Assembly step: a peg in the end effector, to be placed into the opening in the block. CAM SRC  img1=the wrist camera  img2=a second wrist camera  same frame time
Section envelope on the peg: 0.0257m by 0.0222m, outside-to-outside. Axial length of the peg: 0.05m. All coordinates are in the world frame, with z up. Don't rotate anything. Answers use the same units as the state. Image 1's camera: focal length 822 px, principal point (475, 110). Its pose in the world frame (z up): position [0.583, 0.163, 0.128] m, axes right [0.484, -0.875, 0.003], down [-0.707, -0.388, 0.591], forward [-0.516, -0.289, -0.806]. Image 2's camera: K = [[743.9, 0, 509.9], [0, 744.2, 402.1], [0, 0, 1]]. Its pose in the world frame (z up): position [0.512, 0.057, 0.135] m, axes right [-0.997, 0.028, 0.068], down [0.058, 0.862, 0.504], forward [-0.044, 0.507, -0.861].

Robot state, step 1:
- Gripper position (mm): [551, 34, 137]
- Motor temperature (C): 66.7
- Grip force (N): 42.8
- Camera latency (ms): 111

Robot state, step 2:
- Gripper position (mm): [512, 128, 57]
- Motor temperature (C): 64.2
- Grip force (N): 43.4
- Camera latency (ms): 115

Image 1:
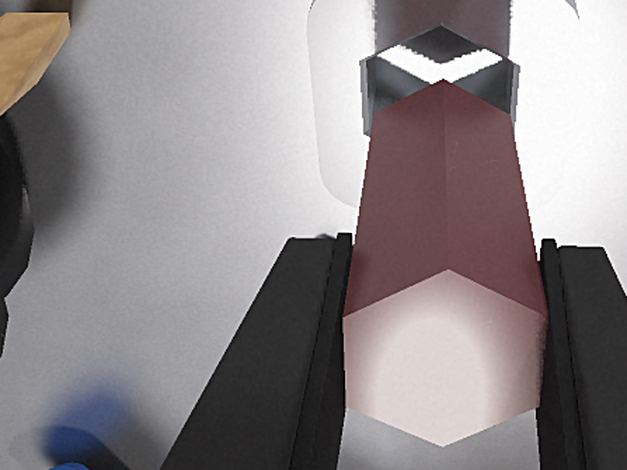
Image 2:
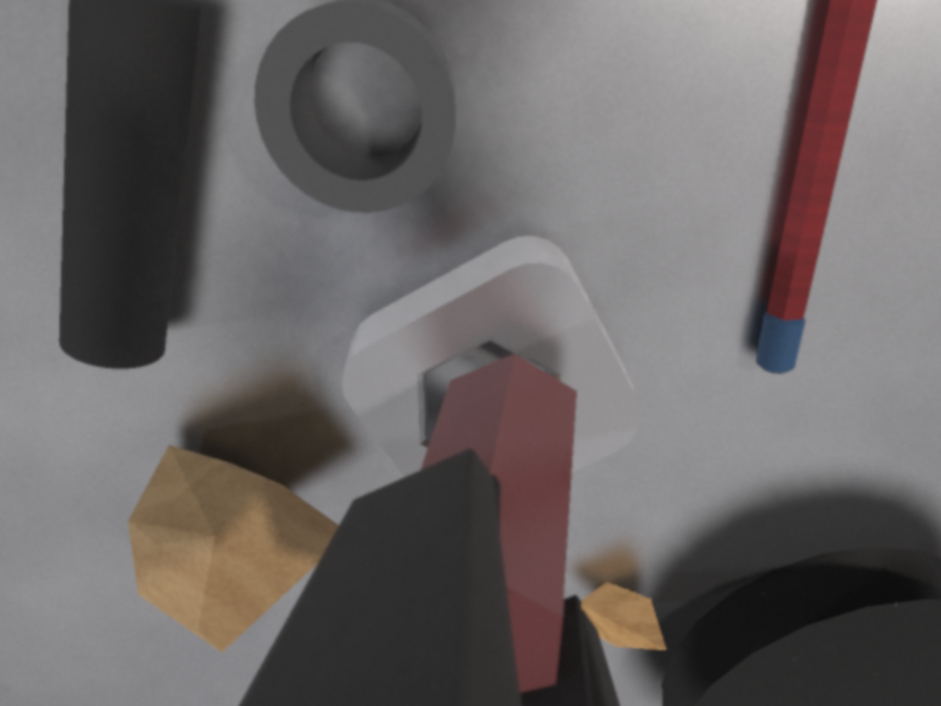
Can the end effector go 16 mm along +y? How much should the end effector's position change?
[0, 16, 0]
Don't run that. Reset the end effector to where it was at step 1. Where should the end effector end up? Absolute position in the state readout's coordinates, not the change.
[551, 34, 137]
